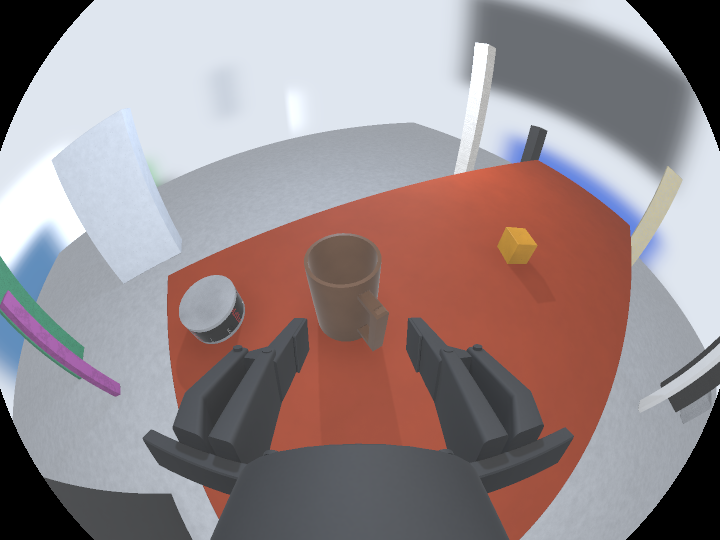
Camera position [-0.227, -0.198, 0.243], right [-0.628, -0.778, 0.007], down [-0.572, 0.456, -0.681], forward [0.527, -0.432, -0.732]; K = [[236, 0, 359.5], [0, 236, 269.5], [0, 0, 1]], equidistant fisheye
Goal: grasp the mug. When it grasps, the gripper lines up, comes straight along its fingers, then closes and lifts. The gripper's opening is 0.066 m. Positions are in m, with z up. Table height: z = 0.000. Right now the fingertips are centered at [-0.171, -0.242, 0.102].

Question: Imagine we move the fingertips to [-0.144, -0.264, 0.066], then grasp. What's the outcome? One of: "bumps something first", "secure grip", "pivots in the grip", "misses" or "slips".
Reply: secure grip

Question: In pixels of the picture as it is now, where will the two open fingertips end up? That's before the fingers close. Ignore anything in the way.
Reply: [319, 318] and [395, 318]

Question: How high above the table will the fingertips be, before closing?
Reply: 0.066 m

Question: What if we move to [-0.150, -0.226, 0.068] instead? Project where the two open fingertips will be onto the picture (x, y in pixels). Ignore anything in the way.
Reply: [286, 344] and [366, 346]

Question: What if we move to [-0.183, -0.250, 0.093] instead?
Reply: [328, 346] and [423, 344]

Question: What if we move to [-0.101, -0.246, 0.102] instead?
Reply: [270, 271] and [348, 271]

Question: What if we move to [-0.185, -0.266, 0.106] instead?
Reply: [349, 328] and [445, 325]
